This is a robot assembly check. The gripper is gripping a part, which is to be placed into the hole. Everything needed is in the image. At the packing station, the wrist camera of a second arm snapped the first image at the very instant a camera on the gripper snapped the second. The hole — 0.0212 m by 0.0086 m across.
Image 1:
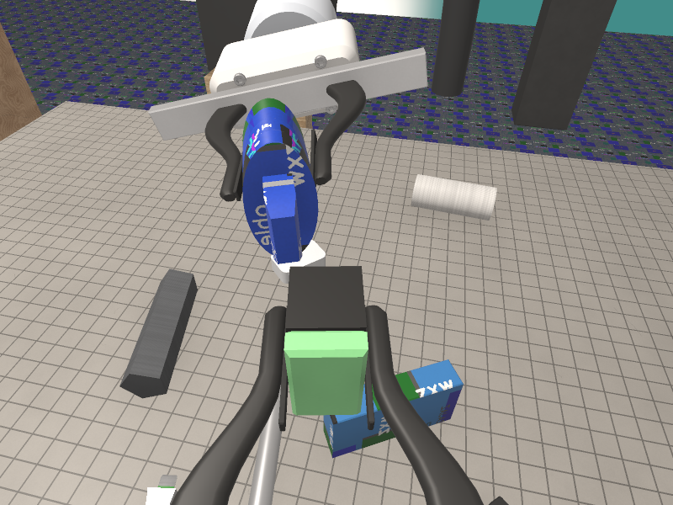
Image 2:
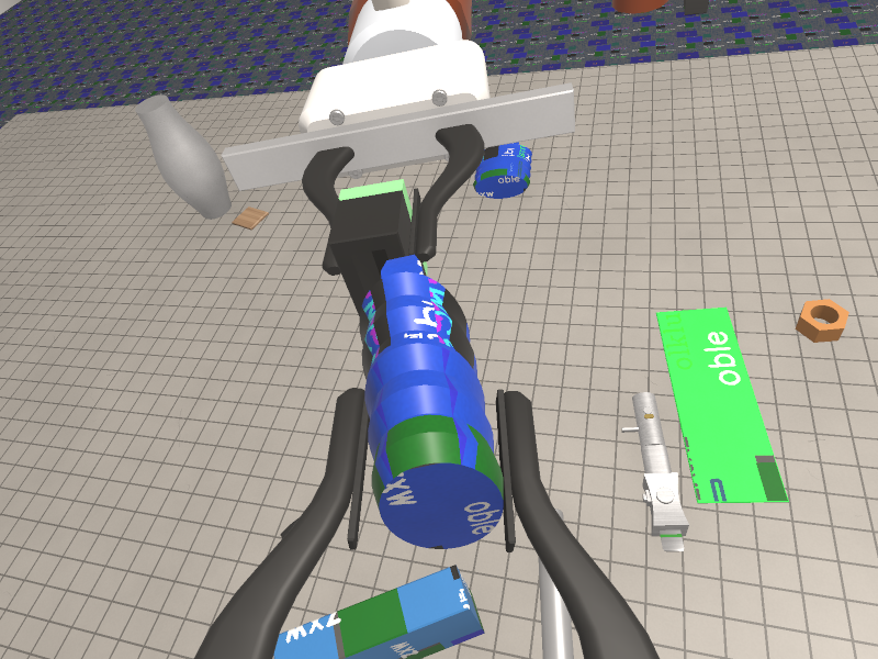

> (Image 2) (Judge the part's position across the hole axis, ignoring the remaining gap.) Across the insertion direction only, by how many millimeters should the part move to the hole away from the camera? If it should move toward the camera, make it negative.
+13 mm

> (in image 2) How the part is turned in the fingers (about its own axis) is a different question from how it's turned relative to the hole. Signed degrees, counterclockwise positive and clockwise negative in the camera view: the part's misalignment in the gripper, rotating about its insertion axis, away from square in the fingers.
9.9°

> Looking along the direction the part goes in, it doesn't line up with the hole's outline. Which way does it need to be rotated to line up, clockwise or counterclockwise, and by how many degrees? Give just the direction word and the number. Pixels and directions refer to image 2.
counterclockwise 2.1

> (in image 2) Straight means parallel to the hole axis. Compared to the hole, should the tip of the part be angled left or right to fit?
Right.

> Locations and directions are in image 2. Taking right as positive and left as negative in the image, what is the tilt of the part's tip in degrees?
-9.8°

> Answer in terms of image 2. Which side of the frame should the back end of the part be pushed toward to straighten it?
Left

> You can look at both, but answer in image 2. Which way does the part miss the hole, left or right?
right

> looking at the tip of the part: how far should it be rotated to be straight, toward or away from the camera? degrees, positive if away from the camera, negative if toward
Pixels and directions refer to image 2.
+3.7°

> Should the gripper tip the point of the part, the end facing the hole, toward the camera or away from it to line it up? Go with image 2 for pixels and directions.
Away from it

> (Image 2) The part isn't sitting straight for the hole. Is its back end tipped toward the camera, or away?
Away
